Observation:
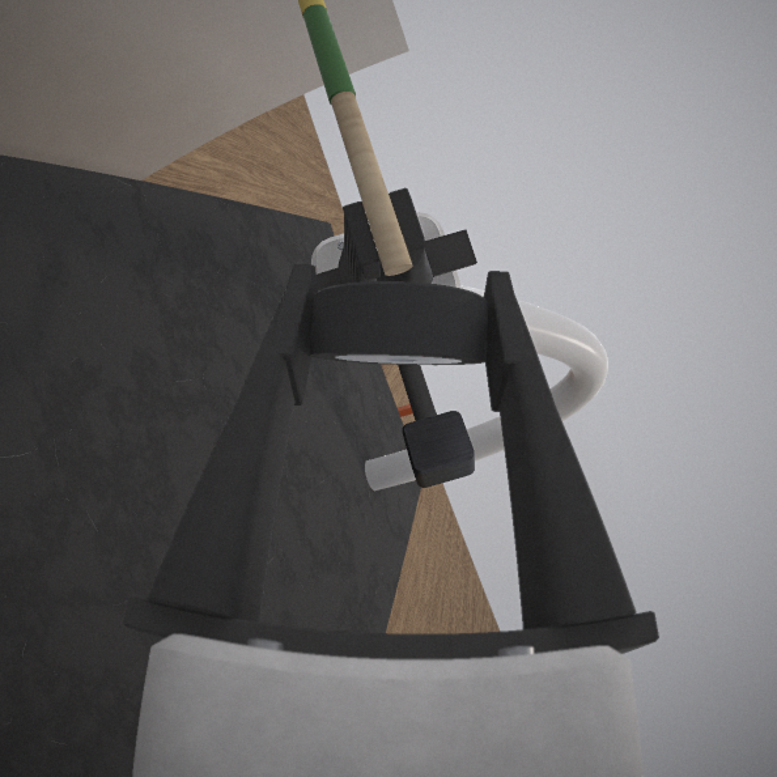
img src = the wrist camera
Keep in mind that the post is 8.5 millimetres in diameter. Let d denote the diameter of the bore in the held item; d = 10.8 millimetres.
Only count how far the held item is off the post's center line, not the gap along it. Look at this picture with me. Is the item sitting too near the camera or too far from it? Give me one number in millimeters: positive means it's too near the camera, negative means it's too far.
+4 mm
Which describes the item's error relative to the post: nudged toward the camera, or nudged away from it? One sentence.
It's nudged toward the camera.
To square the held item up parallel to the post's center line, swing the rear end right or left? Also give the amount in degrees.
right, 19 degrees
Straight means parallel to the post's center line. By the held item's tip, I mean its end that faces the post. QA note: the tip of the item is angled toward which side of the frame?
Right
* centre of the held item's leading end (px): (400, 300)
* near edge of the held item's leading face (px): (392, 280)
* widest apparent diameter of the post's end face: 29 px
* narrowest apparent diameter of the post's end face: 8 px
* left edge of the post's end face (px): (385, 274)
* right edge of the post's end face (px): (412, 265)
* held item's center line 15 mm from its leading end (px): (398, 353)
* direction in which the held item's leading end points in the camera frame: [0.03, -0.99, 0.17]
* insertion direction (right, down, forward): [-0.31, -0.93, 0.18]
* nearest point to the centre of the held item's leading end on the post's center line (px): (408, 300)
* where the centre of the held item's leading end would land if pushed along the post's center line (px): (390, 268)
